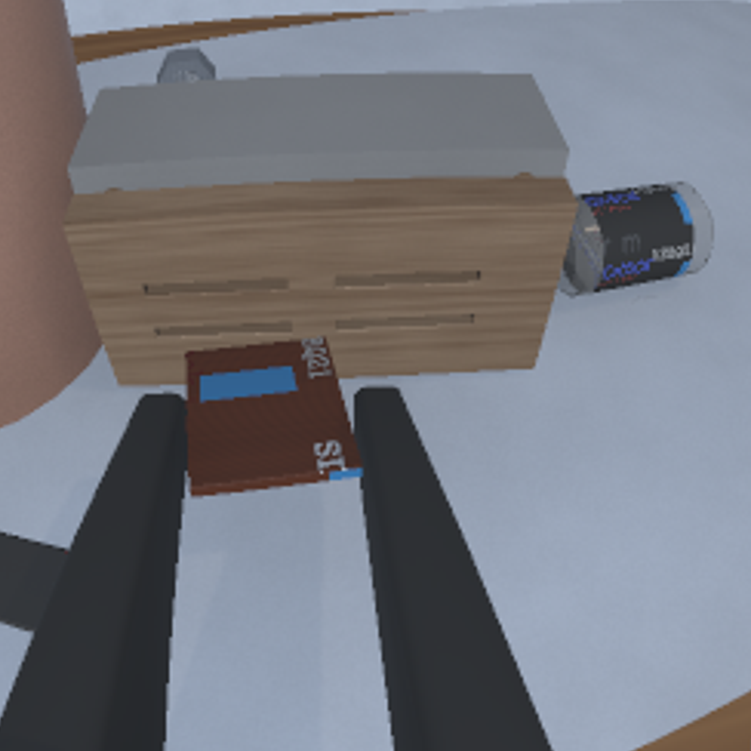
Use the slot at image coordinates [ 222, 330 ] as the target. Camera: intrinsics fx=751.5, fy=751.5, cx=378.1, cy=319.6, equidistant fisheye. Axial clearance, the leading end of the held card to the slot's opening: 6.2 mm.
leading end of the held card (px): (256, 348)
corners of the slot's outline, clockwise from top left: (154, 328), (290, 322), (291, 332), (157, 338)
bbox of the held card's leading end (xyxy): [185, 336, 325, 361]
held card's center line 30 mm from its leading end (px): (275, 473)
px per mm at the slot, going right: 5.6
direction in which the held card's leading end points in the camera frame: [-0.22, -0.54, 0.81]
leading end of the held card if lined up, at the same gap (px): (220, 357)
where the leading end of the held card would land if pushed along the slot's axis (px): (257, 321)
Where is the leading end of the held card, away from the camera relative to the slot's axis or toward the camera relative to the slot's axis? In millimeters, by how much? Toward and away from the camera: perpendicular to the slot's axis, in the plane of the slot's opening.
toward, 2.8 mm
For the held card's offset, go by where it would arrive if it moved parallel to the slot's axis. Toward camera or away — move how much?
2.8 mm away from the camera.
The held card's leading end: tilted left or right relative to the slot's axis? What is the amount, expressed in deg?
left, 5.5°
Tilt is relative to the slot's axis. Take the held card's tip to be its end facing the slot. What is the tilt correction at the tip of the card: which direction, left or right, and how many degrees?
Right, 5.5°
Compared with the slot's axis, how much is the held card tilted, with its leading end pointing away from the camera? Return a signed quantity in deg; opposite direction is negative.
+14.4
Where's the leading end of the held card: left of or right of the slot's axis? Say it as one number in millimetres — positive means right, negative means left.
+6.0
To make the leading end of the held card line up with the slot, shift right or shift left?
left
